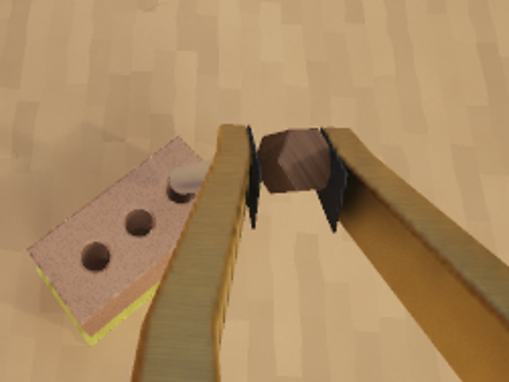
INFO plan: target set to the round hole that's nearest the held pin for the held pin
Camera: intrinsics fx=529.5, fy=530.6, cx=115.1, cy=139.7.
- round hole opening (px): [180, 189]
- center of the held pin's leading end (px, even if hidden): [181, 180]
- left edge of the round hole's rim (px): [166, 187]
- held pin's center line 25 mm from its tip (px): [209, 175]
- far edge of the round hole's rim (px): [181, 176]
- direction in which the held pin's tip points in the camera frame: [-0.33, 0.14, 0.93]
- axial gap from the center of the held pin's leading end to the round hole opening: 11 mm
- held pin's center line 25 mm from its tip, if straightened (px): [183, 155]
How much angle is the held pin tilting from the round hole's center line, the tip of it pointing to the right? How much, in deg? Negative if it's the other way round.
-26
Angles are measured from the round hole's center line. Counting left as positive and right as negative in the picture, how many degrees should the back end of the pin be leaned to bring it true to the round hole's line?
26°
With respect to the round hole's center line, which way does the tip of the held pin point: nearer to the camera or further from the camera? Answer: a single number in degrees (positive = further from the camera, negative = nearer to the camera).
16
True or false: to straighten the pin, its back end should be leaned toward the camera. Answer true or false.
false
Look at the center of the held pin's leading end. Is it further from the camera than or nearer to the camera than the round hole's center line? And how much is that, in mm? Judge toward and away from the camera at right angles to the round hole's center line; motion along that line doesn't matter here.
0 mm
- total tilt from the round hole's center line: 30 deg
